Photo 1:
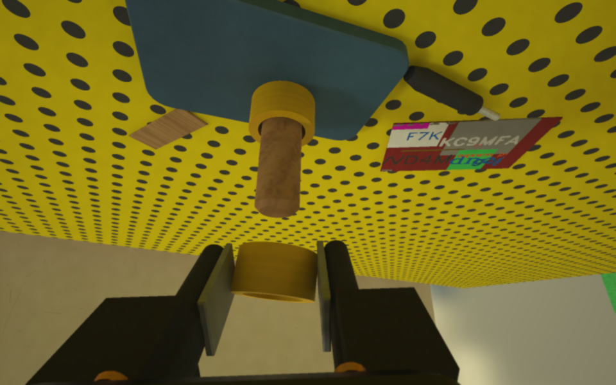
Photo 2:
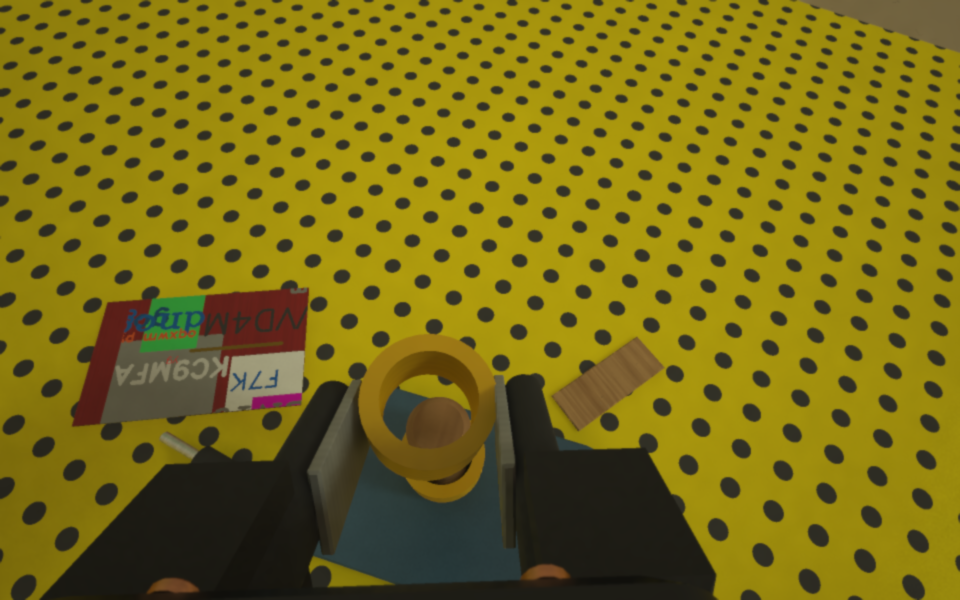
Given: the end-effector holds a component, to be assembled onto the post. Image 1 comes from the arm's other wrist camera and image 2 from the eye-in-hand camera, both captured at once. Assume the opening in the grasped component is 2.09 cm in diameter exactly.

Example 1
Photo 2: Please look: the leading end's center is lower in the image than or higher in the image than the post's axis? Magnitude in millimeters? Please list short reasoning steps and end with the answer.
Leading end at [427, 416], post at [438, 426]
Gap along the axis ≈ 16.0 mm
Pushed straight on, it lands at [431, 431]
Its miss has a component of 4.6 px down in the image
Scale that way ≈ 3.77 px/mm
Offset = 4.6 / 3.77 = 1.2 mm
So: lower, 1.2 mm
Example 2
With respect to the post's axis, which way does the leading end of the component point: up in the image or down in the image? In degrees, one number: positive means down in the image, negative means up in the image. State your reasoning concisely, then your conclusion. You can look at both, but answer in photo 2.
Leading end at [427, 416]
10 mm back along its center line: [428, 404]
If it were straight, that would be at [424, 405]
The difference has a component of 0.3 px up in the image
At about 4.5 px/mm, that's 0.3 / 4.5 = 0.1 mm
Its tail end leans asin(0.1 / 10) = 1° that way, so its leading end points down in the image
So: +1
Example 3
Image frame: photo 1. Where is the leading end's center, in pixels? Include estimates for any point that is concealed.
[279, 252]
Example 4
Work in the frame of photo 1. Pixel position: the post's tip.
[276, 212]
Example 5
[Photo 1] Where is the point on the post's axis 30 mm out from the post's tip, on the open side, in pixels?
[271, 292]
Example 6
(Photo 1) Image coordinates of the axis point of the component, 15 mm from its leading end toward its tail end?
[273, 295]
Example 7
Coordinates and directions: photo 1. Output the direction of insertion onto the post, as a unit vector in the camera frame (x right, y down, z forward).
[0.02, -0.91, 0.41]
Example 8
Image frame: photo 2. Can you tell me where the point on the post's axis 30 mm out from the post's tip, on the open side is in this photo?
[432, 394]
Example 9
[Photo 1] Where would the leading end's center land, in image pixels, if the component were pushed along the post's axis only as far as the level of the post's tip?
[281, 211]
